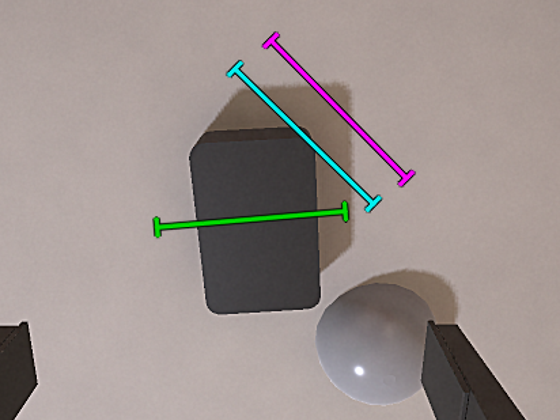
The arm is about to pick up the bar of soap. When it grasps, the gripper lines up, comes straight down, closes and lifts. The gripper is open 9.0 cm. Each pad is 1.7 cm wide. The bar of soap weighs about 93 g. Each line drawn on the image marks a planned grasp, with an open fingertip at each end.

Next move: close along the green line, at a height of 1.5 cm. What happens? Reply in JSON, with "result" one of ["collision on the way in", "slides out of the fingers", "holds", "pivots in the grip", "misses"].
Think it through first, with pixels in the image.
Open fingertips: [157, 227] and [345, 211]
Way in: clear.
The fingers overlap it by 1.1 cm from their tips.
Width at the pads: 5.4 cm
Once gripped, the pads press on it head-on.
Weight: about 93 g
Center of mass: [259, 220], 0.2 cm horizontally from the middle of where it's gripped
The pads can hold that.
Answer: {"result": "holds"}
